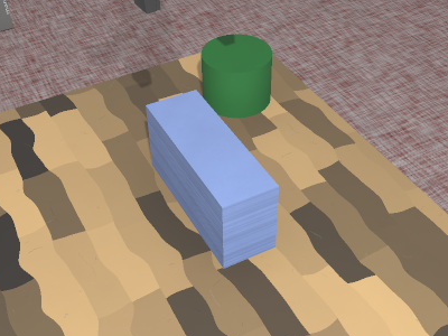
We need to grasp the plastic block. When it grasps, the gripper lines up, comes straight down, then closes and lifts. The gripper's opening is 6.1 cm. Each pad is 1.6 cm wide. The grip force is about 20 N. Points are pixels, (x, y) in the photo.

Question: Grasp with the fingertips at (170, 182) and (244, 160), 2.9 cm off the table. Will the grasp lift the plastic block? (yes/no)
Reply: yes
